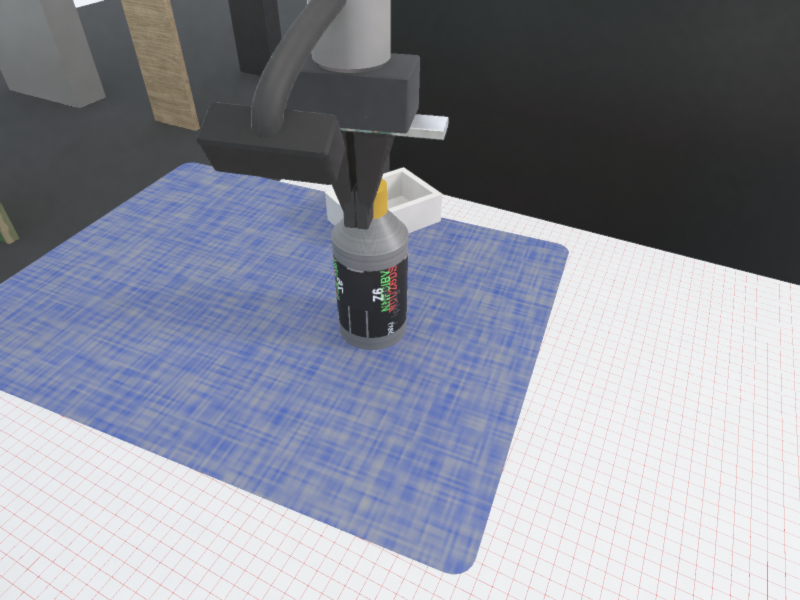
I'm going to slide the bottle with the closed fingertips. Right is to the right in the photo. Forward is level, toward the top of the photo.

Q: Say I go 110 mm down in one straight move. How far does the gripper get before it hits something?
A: About 21 mm
